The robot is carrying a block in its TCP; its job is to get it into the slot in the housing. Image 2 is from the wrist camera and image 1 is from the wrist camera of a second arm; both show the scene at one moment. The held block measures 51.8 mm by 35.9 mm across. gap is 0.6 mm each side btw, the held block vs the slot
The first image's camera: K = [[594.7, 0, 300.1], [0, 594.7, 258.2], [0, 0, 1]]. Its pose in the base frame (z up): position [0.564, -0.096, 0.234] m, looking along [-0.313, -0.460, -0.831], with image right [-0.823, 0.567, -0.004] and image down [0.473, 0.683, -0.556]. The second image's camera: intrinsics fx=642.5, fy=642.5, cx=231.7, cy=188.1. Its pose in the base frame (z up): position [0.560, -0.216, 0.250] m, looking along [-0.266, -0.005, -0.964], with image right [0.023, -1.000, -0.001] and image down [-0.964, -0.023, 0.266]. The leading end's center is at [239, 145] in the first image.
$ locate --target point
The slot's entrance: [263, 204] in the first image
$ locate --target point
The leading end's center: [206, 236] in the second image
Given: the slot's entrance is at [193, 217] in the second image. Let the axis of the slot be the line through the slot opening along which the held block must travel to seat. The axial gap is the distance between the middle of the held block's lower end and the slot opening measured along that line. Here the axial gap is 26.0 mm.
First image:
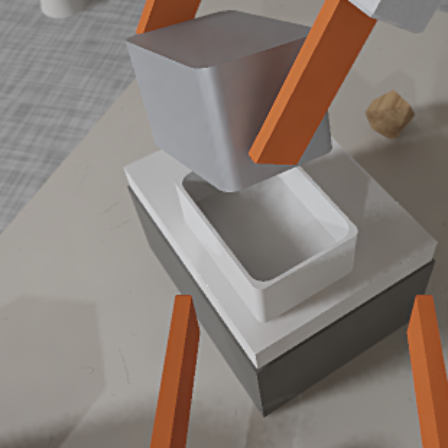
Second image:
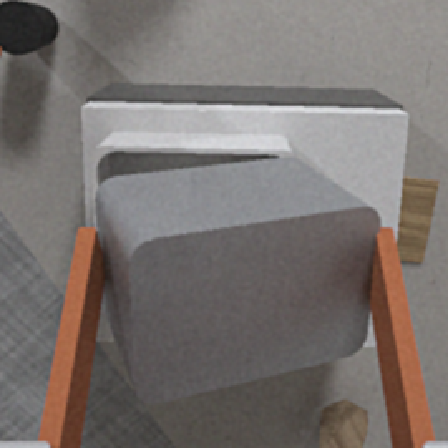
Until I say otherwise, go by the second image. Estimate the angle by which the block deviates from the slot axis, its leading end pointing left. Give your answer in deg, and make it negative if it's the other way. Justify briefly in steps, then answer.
Leading end at [206, 236]
30 mm back along its center line: [257, 299]
If it were straight, that would be at [200, 288]
The difference has a component of 58.5 px right
At about 5.08 px/mm, that's 58.5 / 5.08 = 11.5 mm
Its rear end leans asin(11.5 / 30) = 23° that way, so its leading end points left
Answer: 23
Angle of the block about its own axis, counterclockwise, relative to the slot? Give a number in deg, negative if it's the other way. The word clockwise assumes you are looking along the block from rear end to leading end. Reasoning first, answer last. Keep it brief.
Across its leading end, its midline runs from [98, 253] to [303, 221]
Matched to the slot, that would run from [98, 250] to [302, 223]
So it's rolled about 1° counterclockwise
Answer: 1
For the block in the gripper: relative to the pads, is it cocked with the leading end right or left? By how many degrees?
22° left
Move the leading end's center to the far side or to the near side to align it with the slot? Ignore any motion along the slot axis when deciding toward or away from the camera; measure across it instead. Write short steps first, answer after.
The second image: leading end at [206, 236], slot at [193, 217]
The first image: leading end at [239, 145], slot at [263, 204]
Let g be the gap along the axis, d the offset away from the second image's camera, and s the offset to the right in the second image
s ≈ 4.2 mm
In the second image it looks 3.8 mm out along the axis: 0.32 g + 0.95 d - 0.03 s = 3.8
In the first image it looks 18.2 mm out along the axis: 0.63 g + 0.28 d + 0.72 s = 18.2
Solving: g = 26.2 mm, d = -4.7 mm
Answer: far side
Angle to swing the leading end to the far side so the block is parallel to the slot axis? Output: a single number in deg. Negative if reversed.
3
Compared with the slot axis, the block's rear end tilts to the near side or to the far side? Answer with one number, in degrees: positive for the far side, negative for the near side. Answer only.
3
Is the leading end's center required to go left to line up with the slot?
yes
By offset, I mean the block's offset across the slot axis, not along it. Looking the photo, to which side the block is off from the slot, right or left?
Right
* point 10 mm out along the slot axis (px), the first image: [261, 184]
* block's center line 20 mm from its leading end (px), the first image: [225, 79]
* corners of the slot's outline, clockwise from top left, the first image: [176, 179], [266, 135], [355, 231], [258, 287]
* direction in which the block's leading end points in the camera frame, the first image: [0.13, 0.82, 0.56]
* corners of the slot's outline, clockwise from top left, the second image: [96, 150], [290, 155], [284, 281], [100, 276]
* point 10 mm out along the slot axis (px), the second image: [191, 229]
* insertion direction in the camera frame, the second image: [0.00, -0.27, 0.96]
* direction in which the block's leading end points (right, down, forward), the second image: [-0.37, -0.35, 0.86]
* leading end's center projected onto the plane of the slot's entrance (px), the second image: [210, 204]
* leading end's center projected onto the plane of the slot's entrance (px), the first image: [246, 200]
